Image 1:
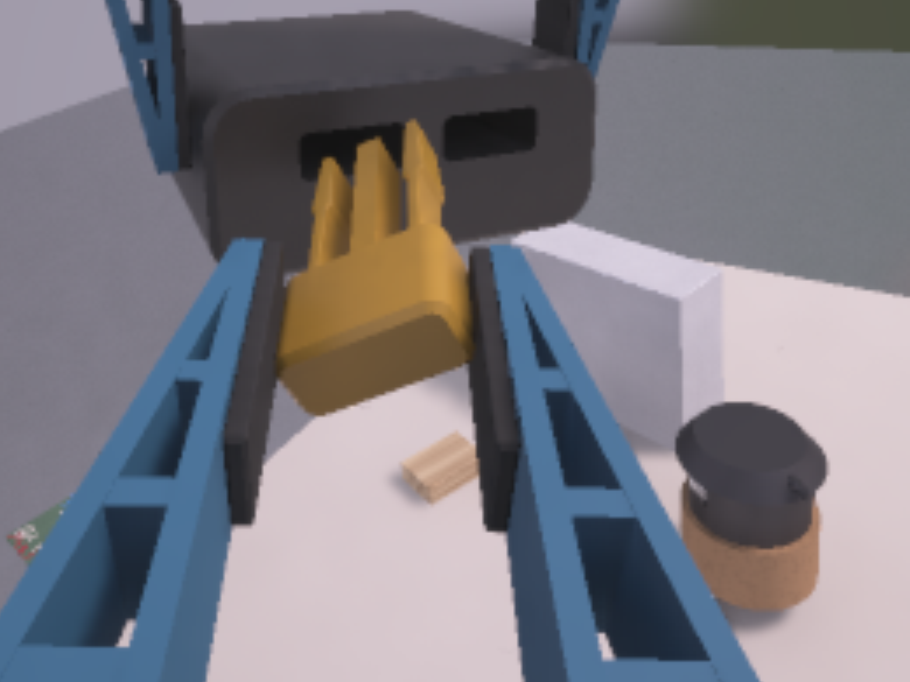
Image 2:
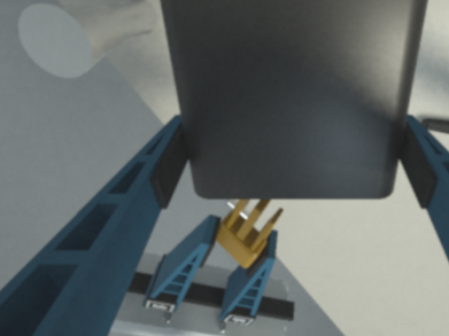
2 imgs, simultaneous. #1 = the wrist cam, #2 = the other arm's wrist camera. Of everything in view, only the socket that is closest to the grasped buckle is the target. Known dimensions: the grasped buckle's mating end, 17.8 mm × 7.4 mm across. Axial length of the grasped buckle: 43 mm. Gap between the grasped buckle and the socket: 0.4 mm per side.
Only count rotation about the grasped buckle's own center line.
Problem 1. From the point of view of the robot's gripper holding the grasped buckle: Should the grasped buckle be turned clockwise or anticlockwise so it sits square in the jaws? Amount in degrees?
29° clockwise

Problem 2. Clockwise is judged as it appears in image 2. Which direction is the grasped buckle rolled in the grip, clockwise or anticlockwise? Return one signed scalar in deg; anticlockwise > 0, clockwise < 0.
-29
